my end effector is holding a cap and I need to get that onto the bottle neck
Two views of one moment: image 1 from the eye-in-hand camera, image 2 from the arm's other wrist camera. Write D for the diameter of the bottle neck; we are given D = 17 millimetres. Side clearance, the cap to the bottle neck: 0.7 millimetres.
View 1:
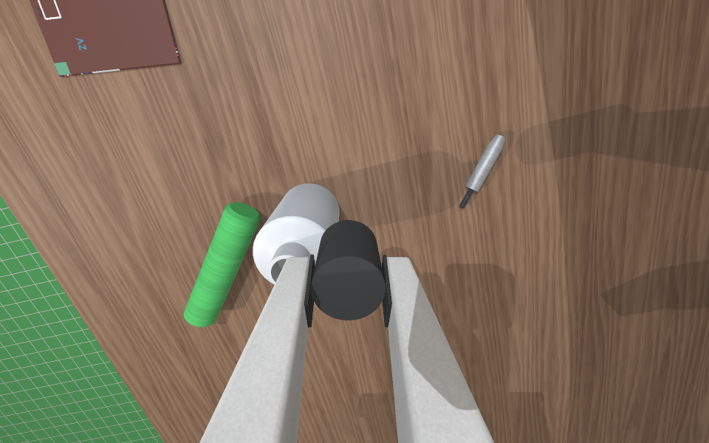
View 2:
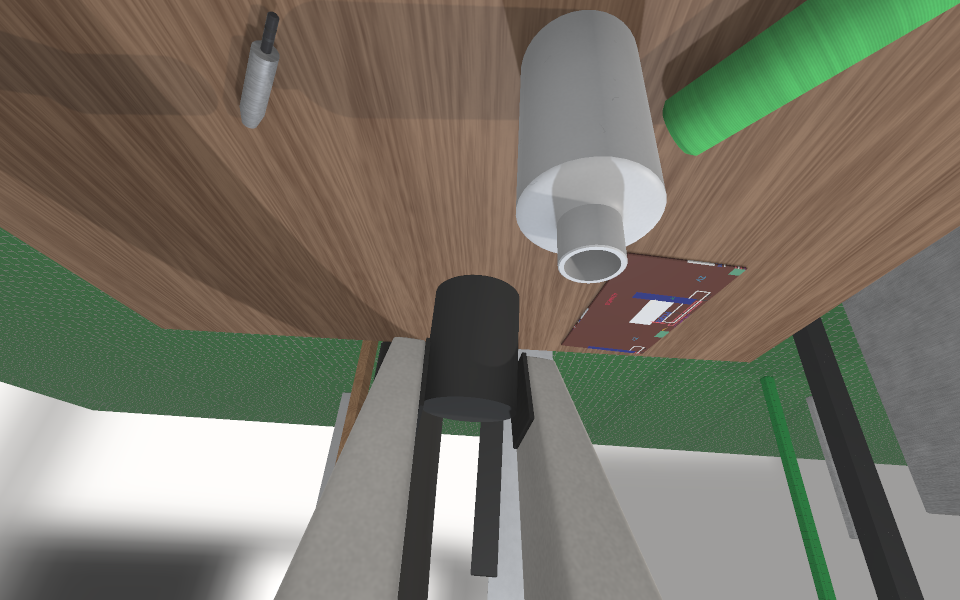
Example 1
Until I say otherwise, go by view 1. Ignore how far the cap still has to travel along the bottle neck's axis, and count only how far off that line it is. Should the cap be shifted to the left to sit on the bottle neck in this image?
Yes
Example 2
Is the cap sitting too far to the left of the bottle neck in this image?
No
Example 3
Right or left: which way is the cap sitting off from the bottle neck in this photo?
right
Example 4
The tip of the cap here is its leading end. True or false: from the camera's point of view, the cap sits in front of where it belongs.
True
